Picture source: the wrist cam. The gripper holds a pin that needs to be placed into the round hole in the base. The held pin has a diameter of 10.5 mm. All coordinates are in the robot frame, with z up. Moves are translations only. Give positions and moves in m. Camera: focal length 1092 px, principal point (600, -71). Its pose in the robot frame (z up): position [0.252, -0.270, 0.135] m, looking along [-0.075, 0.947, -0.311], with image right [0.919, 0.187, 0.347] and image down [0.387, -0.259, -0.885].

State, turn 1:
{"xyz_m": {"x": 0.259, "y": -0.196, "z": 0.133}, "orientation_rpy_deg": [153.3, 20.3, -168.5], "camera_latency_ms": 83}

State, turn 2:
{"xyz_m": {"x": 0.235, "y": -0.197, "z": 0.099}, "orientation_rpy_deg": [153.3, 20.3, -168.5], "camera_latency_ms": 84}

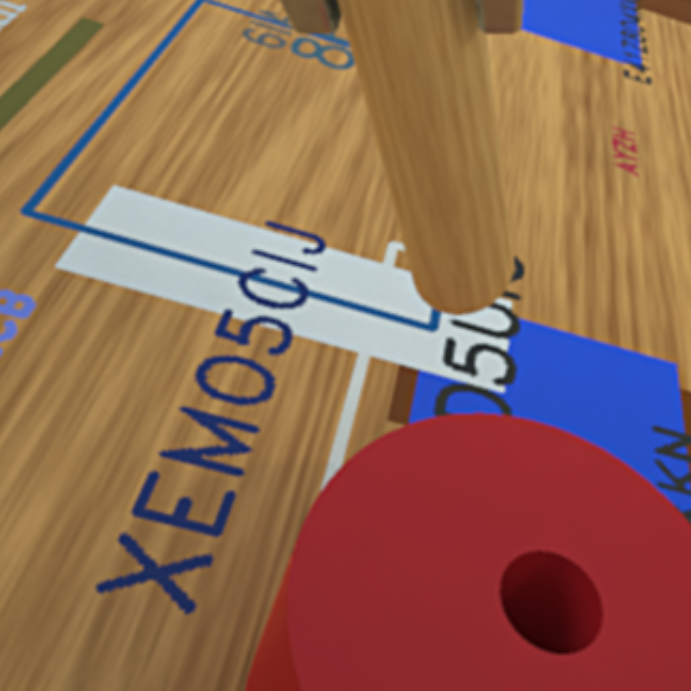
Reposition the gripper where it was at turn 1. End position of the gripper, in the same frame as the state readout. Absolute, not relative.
{"x": 0.259, "y": -0.196, "z": 0.133}

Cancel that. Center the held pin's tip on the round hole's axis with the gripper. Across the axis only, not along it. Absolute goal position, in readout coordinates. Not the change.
{"x": 0.259, "y": -0.189, "z": 0.099}

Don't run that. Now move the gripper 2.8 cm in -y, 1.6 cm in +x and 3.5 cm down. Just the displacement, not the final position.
{"x": 0.016, "y": -0.028, "z": -0.035}
